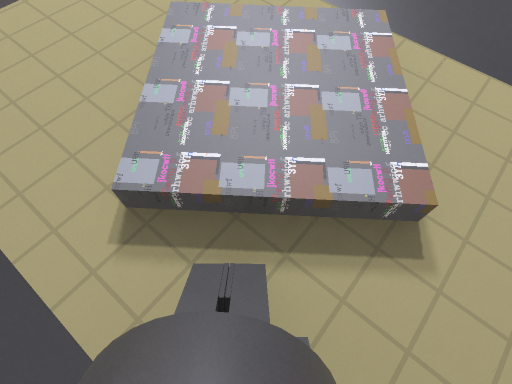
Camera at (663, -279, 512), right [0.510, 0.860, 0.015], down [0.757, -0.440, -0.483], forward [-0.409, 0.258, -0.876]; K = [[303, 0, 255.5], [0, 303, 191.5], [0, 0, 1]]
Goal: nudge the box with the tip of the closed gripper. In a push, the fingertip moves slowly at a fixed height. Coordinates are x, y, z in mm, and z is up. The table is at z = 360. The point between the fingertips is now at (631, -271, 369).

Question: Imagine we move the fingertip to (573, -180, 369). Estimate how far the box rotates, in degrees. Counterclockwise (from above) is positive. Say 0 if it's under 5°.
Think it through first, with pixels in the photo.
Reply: The push goes from (229, 281) to (314, 124).
In the photo, it goes mostly up.
The center of mass is at (275, 93).
The push's line passes right of the center of mass.
Pushing up, right of the center of mass, turns it counterclockwise.
Answer: 13
